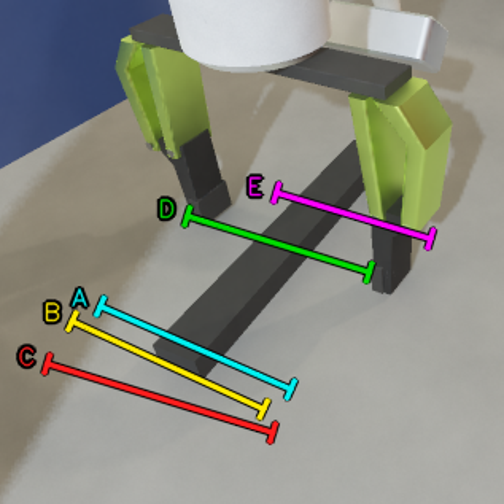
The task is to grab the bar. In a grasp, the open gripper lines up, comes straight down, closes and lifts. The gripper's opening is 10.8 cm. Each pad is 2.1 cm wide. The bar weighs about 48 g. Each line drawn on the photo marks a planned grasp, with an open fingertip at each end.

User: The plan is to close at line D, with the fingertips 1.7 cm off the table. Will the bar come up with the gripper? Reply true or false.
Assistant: false
